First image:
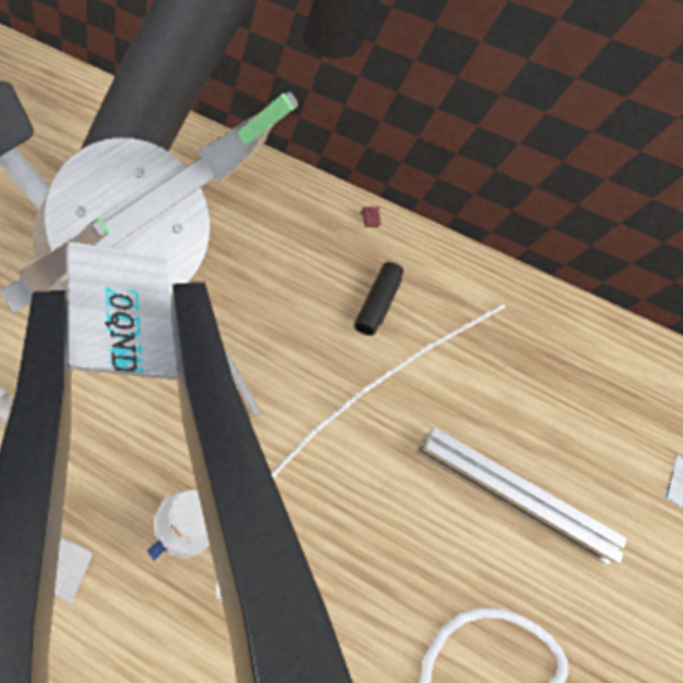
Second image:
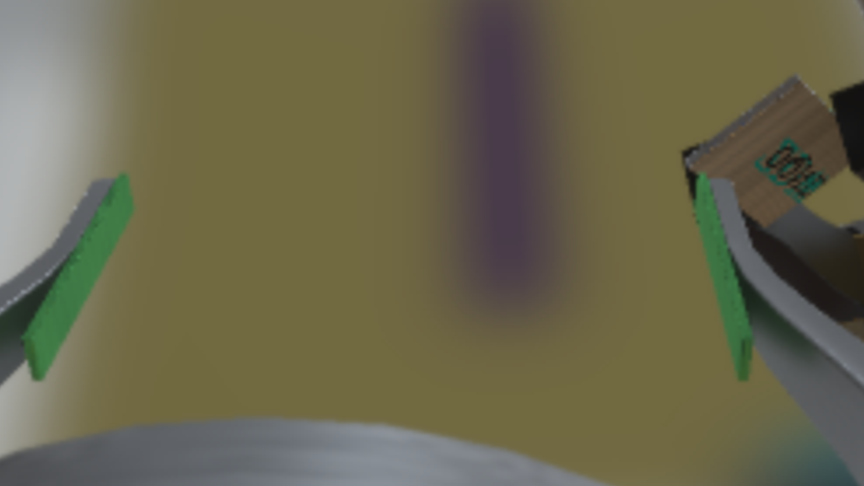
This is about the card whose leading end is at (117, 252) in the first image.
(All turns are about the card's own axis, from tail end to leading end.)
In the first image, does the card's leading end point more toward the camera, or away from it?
Away
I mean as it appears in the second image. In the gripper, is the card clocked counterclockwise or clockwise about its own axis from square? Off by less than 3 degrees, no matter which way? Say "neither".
Counterclockwise
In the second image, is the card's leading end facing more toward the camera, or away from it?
Toward
